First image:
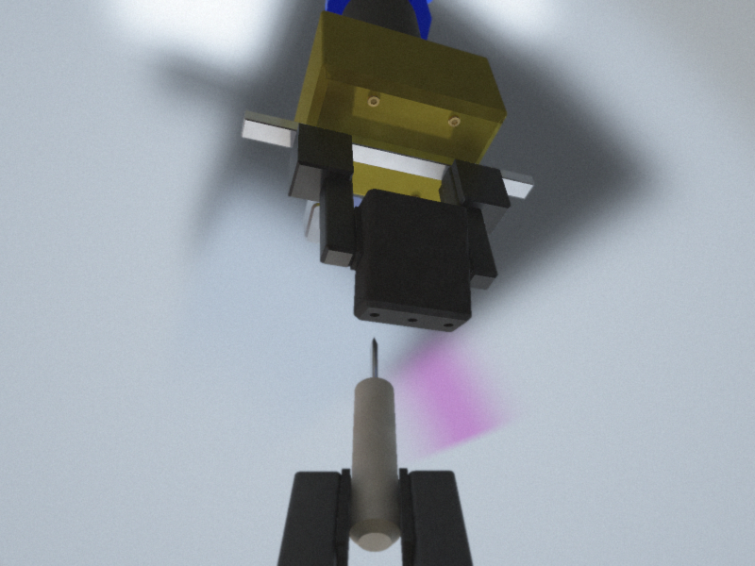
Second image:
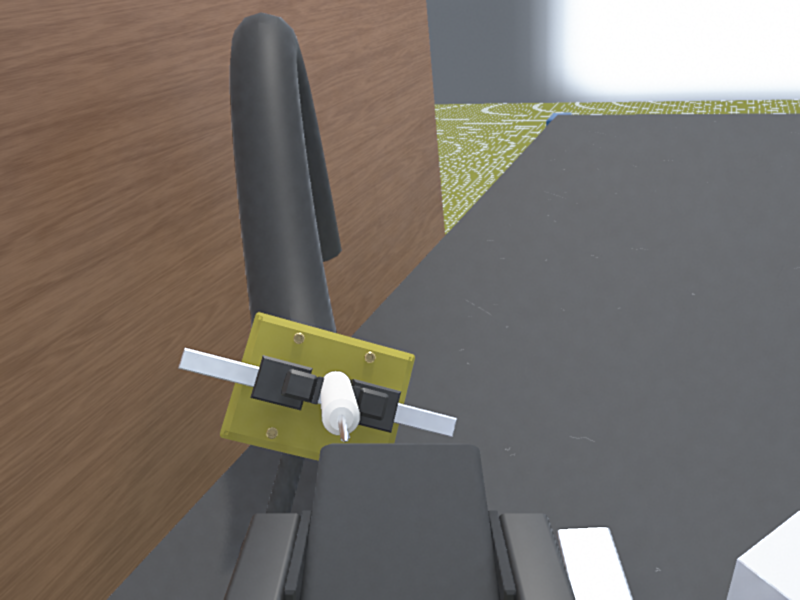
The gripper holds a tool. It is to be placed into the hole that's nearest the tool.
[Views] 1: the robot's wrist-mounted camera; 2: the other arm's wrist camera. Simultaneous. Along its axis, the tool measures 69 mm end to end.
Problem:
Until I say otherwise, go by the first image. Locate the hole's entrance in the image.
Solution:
(374, 314)

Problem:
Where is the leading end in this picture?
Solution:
(374, 337)

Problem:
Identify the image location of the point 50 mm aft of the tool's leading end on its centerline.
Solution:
(374, 468)

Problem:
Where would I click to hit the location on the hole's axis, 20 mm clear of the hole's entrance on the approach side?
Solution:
(372, 375)

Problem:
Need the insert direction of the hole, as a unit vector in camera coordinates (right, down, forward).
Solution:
[0.02, -0.92, 0.40]

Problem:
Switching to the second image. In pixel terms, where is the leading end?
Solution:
(345, 441)

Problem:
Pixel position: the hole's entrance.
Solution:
(345, 462)

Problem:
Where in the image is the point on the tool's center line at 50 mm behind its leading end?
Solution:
(337, 397)

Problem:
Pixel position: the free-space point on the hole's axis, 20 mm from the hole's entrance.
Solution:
(350, 402)

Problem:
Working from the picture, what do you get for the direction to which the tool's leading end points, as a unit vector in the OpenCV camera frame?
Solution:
[0.15, 0.07, -0.99]

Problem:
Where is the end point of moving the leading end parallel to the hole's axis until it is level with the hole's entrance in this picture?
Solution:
(343, 467)

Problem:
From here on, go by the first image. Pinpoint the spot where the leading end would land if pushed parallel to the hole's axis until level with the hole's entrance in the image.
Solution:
(374, 312)

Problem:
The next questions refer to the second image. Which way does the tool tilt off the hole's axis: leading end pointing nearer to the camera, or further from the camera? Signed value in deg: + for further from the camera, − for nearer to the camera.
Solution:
-33

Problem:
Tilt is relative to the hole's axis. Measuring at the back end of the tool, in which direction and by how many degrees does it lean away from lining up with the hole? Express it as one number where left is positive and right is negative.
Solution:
+5°

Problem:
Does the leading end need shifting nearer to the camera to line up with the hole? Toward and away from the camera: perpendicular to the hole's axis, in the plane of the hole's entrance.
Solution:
yes

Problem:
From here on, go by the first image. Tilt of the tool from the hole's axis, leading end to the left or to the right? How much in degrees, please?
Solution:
left, 1 degree
